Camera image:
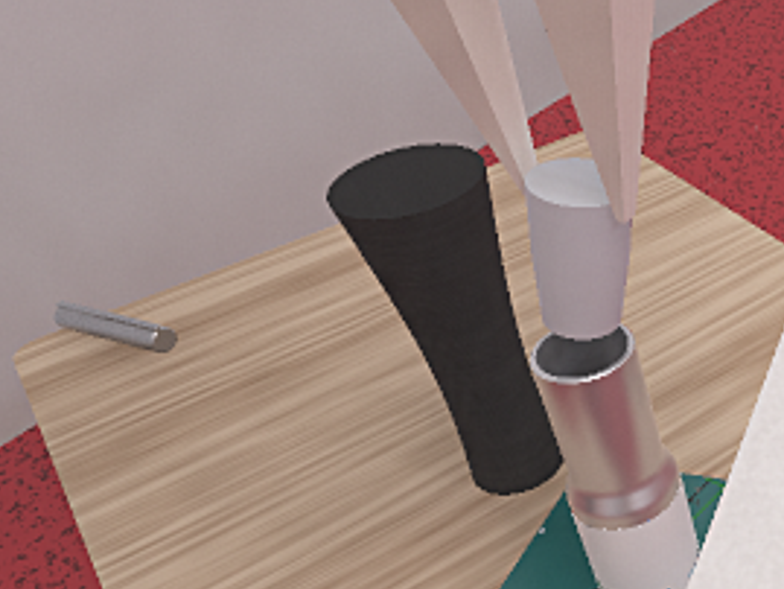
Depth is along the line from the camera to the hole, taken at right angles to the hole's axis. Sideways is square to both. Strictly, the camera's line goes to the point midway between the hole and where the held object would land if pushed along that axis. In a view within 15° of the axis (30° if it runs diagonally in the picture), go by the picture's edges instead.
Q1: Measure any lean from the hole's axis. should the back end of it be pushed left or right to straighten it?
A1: left
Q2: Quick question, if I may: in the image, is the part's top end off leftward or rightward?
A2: It is off 13° rightward.
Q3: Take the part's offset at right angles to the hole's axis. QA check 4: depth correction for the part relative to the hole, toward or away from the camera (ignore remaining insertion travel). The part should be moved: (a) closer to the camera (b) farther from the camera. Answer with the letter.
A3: a
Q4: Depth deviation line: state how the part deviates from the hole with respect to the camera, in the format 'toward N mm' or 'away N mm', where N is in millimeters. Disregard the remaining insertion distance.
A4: away 1.9 mm
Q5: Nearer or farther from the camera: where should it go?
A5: nearer
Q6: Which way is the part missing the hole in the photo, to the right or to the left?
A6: It's missing it to the right.
